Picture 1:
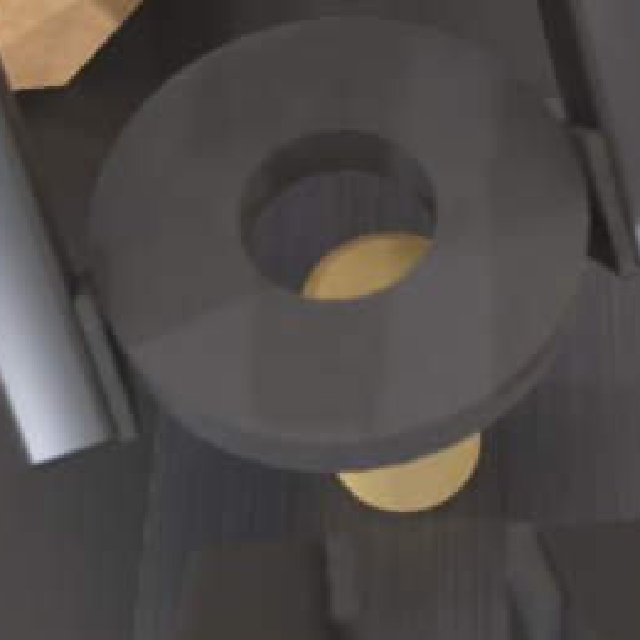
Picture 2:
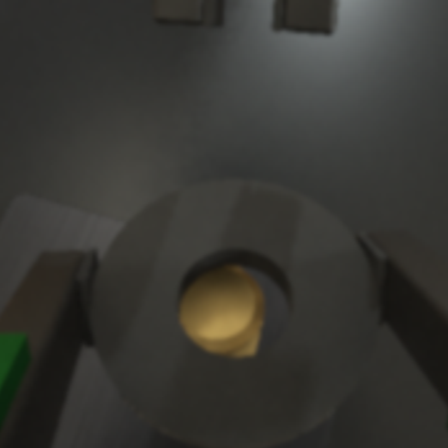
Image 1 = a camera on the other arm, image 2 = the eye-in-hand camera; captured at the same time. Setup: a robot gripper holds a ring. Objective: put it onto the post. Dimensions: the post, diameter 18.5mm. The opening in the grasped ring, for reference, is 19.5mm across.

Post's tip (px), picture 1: (387, 299)
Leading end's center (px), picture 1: (342, 250)
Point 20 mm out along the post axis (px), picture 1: (373, 193)
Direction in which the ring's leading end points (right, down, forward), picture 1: [0.05, 0.50, 0.86]
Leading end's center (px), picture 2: (234, 315)
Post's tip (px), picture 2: (215, 302)
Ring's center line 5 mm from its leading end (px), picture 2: (235, 305)
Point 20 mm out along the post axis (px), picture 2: (216, 254)
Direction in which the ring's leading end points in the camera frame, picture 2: [0.01, 0.61, 0.79]
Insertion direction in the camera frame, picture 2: [0.00, 0.61, 0.79]
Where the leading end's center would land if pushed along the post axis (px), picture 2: (233, 323)
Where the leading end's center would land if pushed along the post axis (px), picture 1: (346, 271)
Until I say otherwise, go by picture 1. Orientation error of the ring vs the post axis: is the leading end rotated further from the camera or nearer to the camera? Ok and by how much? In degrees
0°
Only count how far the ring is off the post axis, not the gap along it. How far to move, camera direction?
4.0 mm toward the camera.
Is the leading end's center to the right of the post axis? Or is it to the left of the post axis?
Left
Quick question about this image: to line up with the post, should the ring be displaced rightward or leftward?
It should be displaced rightward.
